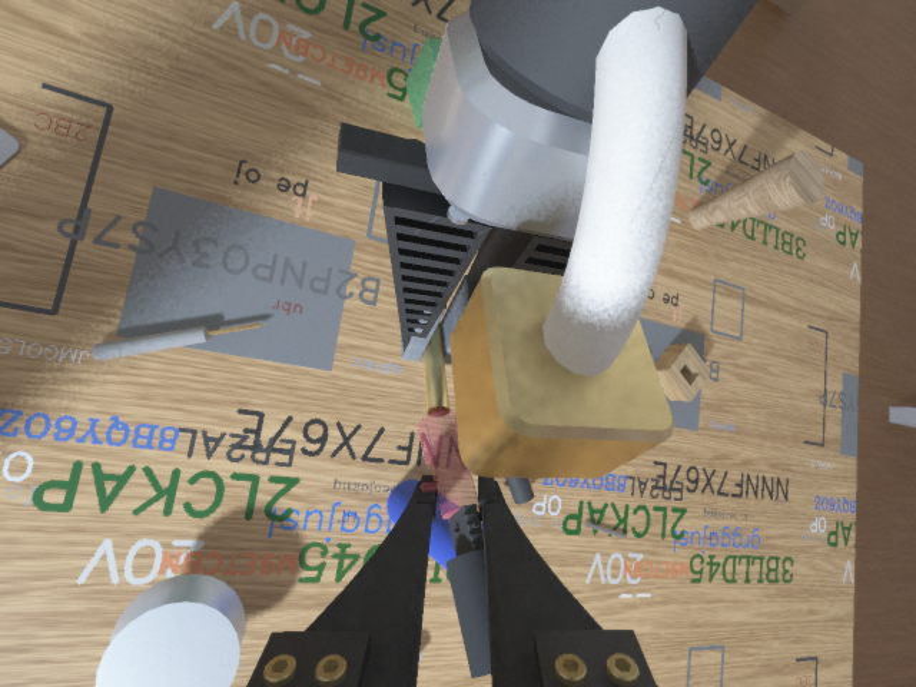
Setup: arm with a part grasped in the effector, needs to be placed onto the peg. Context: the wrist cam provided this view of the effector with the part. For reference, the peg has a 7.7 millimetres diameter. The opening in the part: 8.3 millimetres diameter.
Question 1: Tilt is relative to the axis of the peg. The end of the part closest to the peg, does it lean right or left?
It leans left.

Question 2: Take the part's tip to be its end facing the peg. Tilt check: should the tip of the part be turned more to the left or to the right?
right

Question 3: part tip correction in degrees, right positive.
8

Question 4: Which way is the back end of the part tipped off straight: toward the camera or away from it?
The back end is tipped away from the camera.
